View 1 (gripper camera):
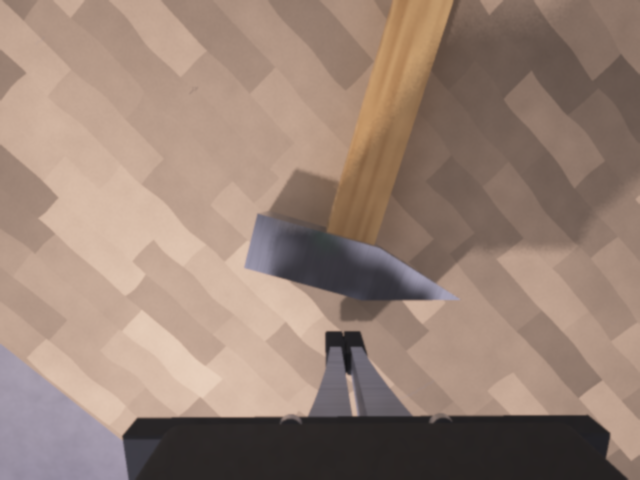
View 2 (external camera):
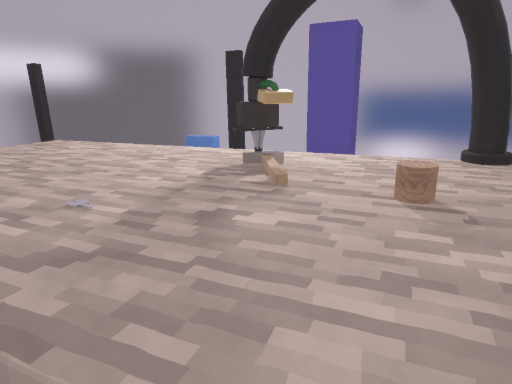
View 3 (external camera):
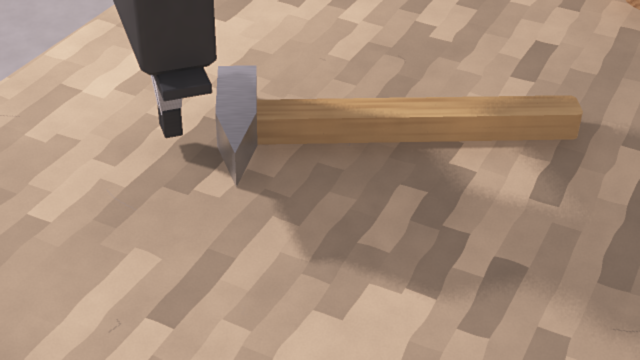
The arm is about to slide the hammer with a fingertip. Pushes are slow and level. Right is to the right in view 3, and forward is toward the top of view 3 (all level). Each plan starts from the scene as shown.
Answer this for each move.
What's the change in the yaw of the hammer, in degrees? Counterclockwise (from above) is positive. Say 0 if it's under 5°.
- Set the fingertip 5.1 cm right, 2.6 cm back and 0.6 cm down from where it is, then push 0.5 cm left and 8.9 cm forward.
35
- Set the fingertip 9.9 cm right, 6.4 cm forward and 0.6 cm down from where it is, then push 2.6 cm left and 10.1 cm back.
-63
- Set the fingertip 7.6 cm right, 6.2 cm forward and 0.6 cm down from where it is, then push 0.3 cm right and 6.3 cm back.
-38
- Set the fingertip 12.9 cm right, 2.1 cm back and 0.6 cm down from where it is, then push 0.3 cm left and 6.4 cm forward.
26
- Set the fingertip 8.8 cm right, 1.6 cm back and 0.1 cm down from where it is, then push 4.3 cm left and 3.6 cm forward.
16
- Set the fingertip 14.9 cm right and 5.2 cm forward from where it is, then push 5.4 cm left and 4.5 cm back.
-25
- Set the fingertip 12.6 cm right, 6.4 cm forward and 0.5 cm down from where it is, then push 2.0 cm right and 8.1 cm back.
-28
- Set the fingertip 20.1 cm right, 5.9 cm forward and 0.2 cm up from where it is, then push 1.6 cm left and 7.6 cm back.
-22
